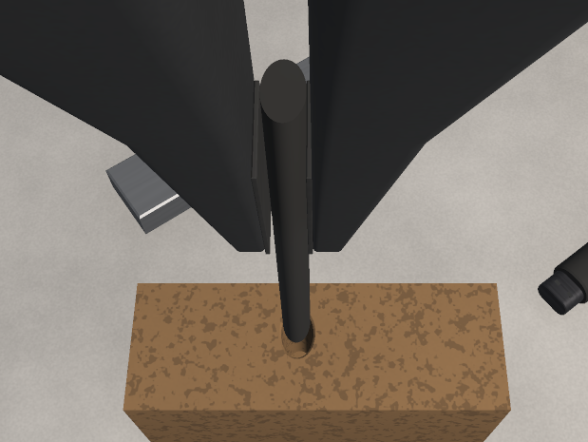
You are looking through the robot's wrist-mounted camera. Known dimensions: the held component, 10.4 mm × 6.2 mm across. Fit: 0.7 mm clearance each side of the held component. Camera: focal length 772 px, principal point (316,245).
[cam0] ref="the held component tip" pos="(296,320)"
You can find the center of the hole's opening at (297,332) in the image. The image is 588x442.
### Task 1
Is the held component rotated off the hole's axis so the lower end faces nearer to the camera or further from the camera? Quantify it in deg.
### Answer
0°

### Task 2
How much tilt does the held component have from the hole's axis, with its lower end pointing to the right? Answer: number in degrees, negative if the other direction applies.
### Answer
0

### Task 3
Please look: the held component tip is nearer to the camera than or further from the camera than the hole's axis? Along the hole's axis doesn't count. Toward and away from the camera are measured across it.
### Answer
Further

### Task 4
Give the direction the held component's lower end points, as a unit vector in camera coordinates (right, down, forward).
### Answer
[0.00, 0.45, 0.89]

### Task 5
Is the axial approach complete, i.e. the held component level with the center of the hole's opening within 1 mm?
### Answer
No

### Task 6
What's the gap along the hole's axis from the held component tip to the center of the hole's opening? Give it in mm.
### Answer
6.2 mm

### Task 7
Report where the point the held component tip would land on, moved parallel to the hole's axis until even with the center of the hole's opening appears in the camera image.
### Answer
(297,330)

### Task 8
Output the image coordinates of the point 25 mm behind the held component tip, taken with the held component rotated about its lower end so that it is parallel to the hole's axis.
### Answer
(293,274)
